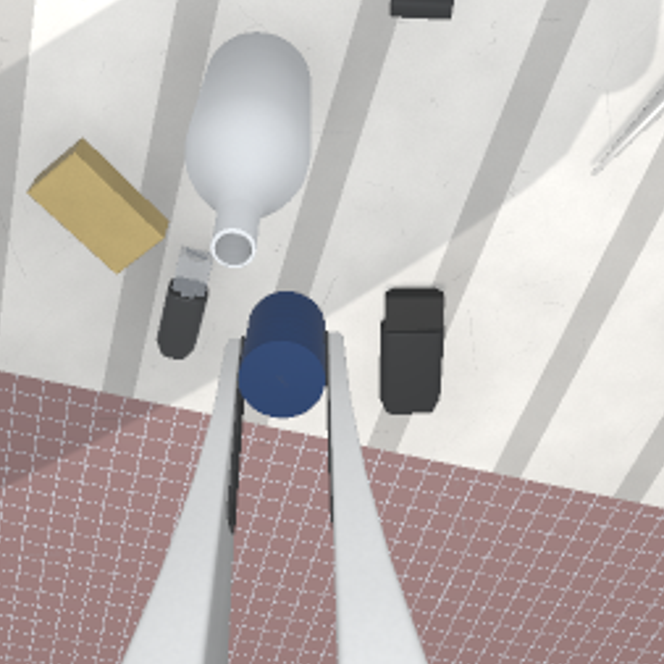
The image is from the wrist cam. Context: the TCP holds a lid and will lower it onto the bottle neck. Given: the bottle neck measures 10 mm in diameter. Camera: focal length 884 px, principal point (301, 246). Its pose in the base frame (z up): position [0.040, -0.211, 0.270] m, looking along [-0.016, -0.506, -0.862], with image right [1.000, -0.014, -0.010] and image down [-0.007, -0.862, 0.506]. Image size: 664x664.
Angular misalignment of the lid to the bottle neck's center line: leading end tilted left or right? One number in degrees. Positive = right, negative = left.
2

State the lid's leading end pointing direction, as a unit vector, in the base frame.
[0.01, -0.18, -0.98]

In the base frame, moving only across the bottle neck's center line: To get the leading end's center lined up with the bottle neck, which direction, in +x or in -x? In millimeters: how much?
-x, 13 mm

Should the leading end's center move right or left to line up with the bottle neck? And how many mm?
Left, 12 mm

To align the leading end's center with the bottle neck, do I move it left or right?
Left

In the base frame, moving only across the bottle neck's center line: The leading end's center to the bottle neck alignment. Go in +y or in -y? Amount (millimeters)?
-y, 5 mm

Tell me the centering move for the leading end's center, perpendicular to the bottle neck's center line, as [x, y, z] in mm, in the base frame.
[-12.7, -4.9, 0.0]

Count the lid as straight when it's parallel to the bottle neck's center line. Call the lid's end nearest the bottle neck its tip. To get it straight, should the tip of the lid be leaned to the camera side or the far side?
Lean it 10° to the camera side.

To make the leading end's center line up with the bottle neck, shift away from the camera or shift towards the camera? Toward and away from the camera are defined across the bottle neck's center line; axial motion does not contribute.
Away

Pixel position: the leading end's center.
(286, 325)

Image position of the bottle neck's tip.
(233, 249)

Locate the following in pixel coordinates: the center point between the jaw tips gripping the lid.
(285, 342)

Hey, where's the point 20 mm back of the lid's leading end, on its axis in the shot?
(281, 379)

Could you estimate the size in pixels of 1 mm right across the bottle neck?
4.6

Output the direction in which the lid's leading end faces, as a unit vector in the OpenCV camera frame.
[0.03, -0.35, 0.94]

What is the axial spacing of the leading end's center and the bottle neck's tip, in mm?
36 mm

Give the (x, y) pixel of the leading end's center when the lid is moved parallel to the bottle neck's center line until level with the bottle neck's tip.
(291, 229)
